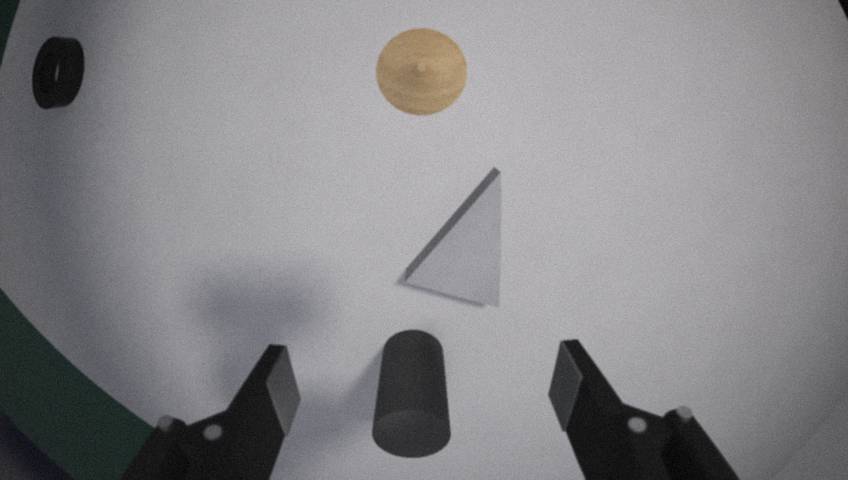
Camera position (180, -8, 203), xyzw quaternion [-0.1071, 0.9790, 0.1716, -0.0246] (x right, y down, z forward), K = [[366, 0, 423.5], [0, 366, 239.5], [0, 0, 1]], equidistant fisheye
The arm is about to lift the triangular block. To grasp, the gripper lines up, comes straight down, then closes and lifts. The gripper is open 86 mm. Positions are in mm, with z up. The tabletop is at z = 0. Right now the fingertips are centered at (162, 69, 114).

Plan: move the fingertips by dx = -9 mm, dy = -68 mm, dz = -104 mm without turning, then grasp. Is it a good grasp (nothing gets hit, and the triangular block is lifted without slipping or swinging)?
No

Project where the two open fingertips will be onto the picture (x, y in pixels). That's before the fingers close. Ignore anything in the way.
(385, 142) and (544, 143)
